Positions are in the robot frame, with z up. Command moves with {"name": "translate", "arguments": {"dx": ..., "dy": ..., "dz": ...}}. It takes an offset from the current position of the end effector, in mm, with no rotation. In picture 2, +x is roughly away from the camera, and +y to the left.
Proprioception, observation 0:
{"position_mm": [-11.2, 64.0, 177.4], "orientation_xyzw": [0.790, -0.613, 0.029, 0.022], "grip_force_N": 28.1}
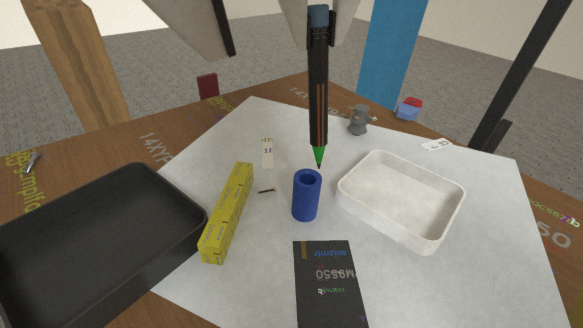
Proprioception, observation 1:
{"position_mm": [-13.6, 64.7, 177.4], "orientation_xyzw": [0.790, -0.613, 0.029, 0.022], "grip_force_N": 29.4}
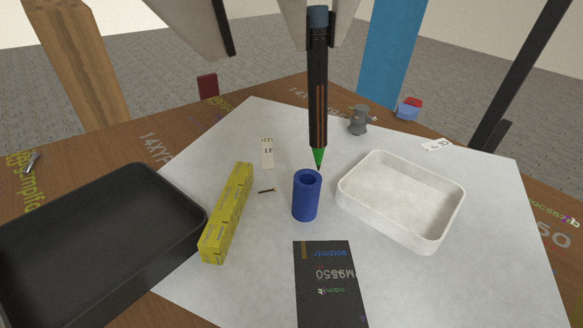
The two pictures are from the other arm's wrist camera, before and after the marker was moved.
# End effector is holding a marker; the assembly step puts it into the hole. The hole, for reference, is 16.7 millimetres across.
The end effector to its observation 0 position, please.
{"name": "translate", "arguments": {"dx": 2.4, "dy": -0.7, "dz": 0.0}}
